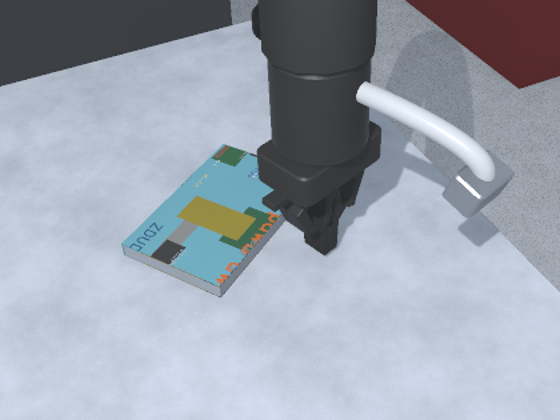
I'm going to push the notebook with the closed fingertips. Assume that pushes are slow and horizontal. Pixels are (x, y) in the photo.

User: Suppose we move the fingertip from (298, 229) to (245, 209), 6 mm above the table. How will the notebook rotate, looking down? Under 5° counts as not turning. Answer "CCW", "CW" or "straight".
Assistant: CCW
